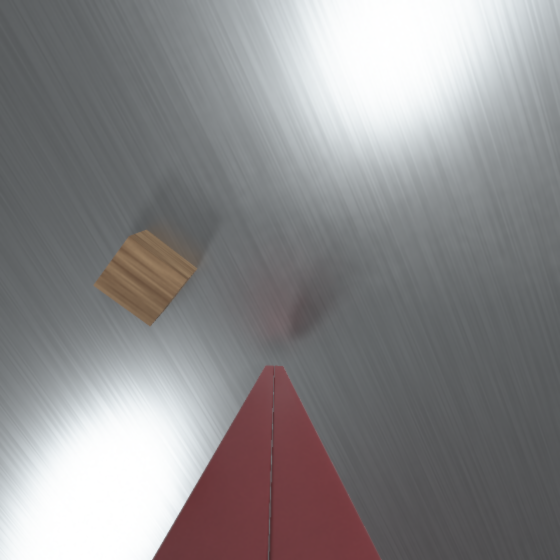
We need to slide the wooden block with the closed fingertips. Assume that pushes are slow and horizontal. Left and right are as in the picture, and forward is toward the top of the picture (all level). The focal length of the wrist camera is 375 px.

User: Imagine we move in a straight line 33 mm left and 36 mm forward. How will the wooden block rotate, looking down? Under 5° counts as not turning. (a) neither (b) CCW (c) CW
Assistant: b

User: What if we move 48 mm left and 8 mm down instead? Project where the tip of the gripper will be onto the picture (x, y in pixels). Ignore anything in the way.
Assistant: [148, 364]
